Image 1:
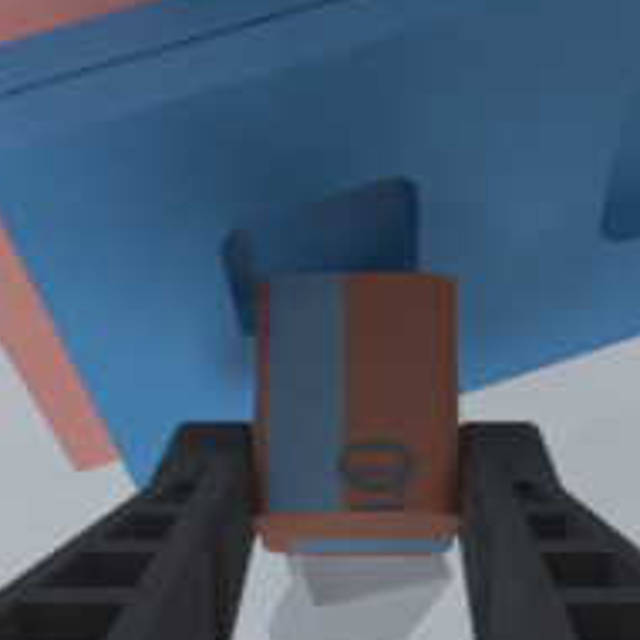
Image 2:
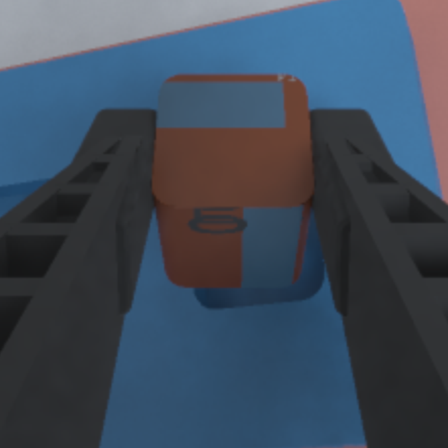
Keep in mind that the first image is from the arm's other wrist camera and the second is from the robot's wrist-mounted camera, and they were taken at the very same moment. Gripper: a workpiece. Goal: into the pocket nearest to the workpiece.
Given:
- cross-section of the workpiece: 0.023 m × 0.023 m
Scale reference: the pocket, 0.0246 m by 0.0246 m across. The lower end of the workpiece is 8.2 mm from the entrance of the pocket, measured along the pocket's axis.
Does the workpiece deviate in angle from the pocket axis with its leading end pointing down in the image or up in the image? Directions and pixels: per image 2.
down

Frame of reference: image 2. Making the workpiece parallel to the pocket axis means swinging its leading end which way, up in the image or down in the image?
up

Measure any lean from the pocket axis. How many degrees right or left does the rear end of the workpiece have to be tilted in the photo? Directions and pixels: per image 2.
19° left.

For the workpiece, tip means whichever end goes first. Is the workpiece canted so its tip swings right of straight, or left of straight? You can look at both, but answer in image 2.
Left
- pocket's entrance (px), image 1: (325, 262)
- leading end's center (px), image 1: (357, 312)
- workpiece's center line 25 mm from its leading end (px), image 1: (357, 514)
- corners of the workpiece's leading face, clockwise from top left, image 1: (253, 272), (459, 272), (447, 347), (270, 347)
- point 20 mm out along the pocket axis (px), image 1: (380, 396)
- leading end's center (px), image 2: (233, 222)
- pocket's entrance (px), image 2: (255, 233)
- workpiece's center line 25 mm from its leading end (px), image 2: (233, 144)
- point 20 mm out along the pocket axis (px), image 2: (216, 202)
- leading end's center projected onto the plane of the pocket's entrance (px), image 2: (248, 234)
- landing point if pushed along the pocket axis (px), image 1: (335, 259)

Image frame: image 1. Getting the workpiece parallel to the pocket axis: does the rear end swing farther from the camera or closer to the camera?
closer

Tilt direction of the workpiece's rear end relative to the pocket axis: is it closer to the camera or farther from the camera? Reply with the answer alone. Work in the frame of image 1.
farther
